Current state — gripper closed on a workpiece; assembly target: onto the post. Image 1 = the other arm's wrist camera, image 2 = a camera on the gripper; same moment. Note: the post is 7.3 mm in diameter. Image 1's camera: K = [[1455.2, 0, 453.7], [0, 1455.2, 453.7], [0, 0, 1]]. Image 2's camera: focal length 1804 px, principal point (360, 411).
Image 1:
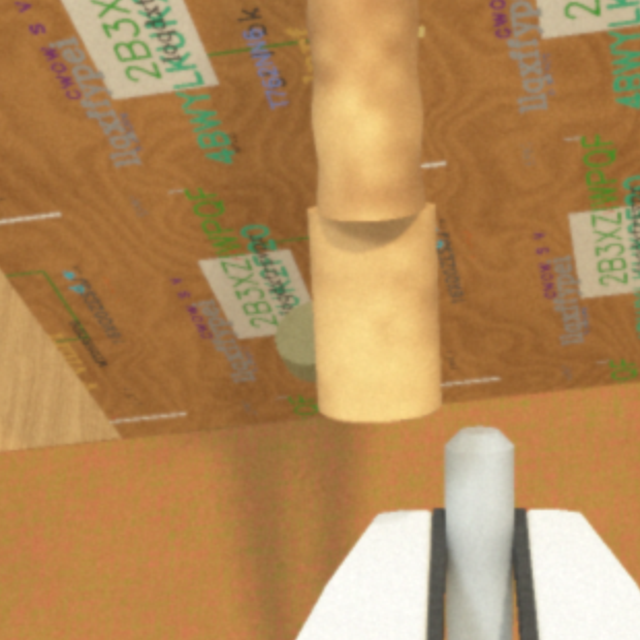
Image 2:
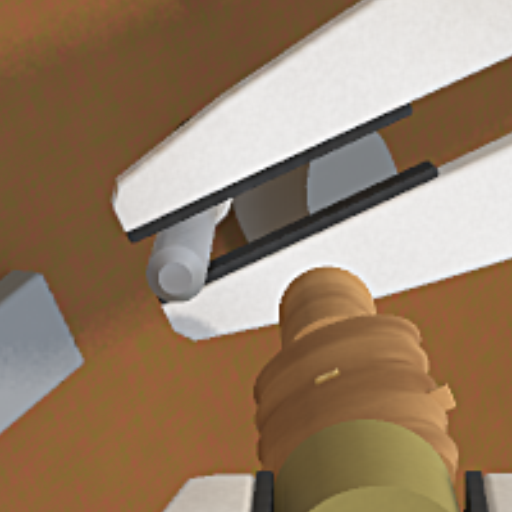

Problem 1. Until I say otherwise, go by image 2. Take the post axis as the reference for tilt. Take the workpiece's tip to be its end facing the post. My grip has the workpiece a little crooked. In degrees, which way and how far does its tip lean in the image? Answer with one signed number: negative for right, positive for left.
3.1°
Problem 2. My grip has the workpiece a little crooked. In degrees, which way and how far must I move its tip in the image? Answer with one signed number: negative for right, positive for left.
-3.1°
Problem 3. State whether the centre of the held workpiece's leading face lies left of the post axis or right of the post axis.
Right
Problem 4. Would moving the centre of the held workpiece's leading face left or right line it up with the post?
Left
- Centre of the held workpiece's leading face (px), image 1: (380, 408)
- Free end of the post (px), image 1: (479, 430)
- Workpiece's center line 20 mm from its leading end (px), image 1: (371, 194)
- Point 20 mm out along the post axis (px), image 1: (478, 240)
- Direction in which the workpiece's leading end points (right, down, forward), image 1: [0.03, 0.96, 0.28]
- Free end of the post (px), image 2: (175, 278)
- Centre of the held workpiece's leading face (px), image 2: (326, 311)
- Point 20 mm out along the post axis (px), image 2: (162, 333)
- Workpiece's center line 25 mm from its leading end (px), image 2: (340, 386)
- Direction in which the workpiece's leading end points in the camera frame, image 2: [-0.08, -0.37, 0.92]
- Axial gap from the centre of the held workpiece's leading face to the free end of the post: 5.7 mm
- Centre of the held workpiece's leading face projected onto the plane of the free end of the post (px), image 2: (326, 296)
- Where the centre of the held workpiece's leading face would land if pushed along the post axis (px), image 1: (381, 467)
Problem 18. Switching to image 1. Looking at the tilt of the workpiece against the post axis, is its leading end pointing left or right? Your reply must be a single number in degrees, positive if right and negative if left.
1.2
